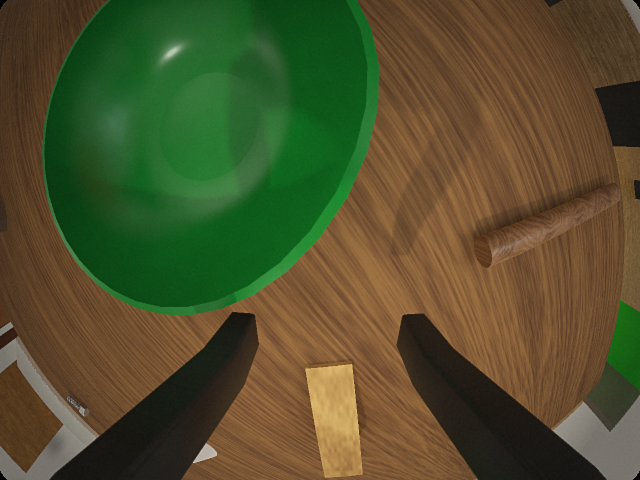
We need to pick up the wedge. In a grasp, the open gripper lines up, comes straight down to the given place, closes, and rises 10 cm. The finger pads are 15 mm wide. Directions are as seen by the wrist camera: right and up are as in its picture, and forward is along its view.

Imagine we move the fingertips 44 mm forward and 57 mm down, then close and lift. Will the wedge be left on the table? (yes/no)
yes

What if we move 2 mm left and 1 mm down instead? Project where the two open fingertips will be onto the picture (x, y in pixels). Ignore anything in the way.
(251, 332) and (393, 334)

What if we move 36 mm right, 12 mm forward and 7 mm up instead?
(353, 306) and (465, 300)

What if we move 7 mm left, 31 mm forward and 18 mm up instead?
(257, 270) and (366, 272)

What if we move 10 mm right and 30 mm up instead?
(283, 248) and (428, 249)

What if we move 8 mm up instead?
(255, 309) and (400, 310)
